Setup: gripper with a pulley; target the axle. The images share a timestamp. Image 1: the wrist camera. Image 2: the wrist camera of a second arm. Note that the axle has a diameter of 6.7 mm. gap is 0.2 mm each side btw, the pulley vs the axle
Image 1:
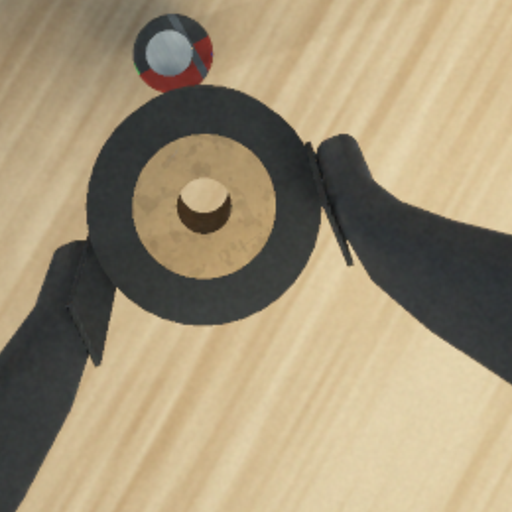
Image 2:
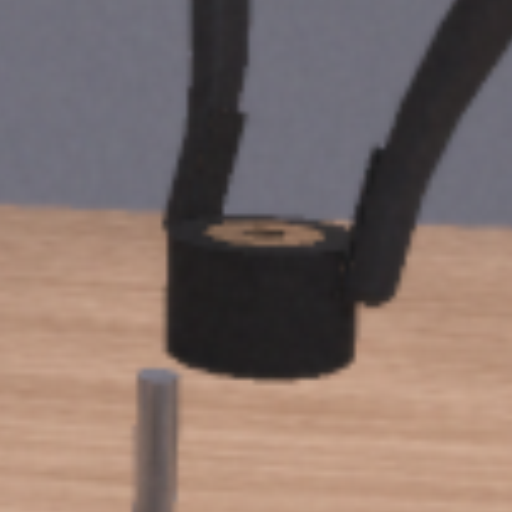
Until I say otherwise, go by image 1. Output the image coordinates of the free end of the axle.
(169, 53)
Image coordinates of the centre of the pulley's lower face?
(203, 188)
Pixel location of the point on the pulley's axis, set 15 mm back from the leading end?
(204, 201)
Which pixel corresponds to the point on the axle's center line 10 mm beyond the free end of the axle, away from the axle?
(167, 52)
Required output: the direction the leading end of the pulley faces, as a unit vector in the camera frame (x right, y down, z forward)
[-0.03, 0.06, 1.00]
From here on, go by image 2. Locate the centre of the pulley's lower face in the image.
(257, 354)
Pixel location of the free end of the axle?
(159, 374)
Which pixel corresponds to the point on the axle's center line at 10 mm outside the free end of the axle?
(161, 310)
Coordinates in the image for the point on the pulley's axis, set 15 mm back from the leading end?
(262, 262)
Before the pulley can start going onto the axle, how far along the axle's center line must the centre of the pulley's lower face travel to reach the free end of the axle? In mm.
0.2 mm
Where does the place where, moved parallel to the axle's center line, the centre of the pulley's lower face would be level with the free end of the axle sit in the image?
(257, 355)
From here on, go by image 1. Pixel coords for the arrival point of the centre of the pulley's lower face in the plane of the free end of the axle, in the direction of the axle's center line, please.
(203, 187)
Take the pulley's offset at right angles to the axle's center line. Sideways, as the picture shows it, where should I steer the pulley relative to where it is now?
Further left
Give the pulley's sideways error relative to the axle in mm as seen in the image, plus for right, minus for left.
+5.2 mm
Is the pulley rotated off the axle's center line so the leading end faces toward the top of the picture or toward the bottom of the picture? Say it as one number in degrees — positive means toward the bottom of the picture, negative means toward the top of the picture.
0
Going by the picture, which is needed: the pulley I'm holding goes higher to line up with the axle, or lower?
higher
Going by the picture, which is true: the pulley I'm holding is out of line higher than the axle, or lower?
lower
